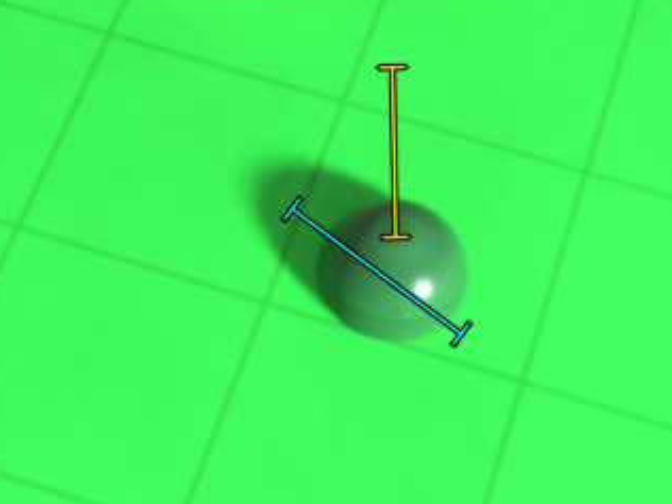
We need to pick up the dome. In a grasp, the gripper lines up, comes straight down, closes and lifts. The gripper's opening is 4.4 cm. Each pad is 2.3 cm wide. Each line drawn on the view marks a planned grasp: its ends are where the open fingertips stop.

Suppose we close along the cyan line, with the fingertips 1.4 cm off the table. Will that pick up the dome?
No.
